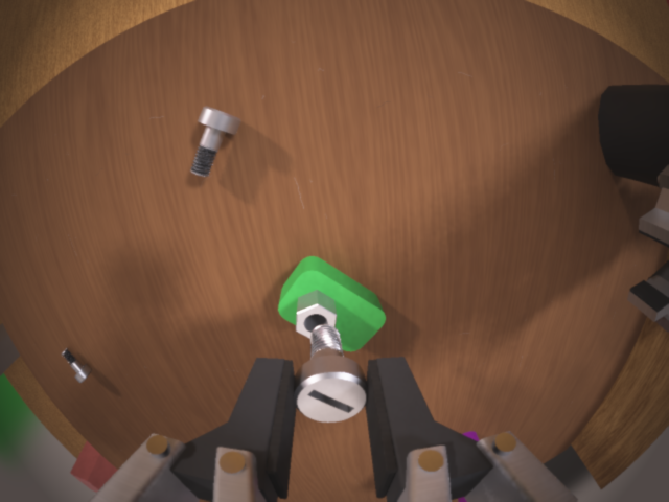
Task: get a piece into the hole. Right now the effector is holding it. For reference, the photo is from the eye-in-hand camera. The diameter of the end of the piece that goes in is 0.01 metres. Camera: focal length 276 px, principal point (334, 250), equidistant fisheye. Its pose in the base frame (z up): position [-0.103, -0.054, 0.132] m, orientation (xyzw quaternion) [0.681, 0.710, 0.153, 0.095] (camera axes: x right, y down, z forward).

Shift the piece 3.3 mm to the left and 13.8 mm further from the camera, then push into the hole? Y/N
No. Tilt the piece's tail end 3° further from the camera, pivoting on its leading end. Then make that move, and push it straight in.
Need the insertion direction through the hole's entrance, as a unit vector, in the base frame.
[0.00, 0.00, -1.00]
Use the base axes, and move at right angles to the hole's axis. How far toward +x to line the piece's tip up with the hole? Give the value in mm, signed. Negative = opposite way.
+14.0
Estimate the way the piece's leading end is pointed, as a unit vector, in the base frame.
[0.06, -0.01, -1.00]
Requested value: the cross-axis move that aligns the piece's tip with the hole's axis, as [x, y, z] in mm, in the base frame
[14.0, -2.3, 0.0]
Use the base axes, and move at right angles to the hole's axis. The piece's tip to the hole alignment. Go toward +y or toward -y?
-y
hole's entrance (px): (315, 323)
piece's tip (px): (325, 335)
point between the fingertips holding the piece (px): (330, 380)
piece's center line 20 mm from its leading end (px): (329, 375)
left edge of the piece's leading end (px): (310, 336)
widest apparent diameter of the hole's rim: 24 px
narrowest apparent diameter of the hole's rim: 20 px
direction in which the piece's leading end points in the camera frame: [-0.08, -0.29, 0.95]
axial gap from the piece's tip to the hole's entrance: 26.8 mm
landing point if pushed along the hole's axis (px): (322, 296)
